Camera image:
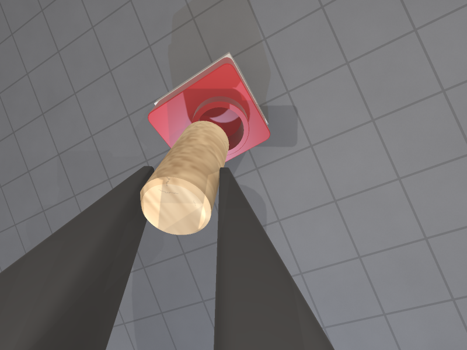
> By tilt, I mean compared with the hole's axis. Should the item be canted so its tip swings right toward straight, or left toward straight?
Left

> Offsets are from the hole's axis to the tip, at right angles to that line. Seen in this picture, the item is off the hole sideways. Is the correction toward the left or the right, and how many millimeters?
Toward the right, 8.7 mm

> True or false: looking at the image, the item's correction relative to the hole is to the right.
True

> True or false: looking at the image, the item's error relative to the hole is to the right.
False

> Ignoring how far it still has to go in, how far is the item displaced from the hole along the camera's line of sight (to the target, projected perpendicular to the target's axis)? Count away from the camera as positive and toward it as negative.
+4.8 mm

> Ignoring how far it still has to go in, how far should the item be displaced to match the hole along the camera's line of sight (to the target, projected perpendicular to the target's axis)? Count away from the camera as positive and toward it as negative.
-4.8 mm

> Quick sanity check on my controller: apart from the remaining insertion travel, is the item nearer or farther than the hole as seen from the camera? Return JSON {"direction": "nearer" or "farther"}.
{"direction": "farther"}
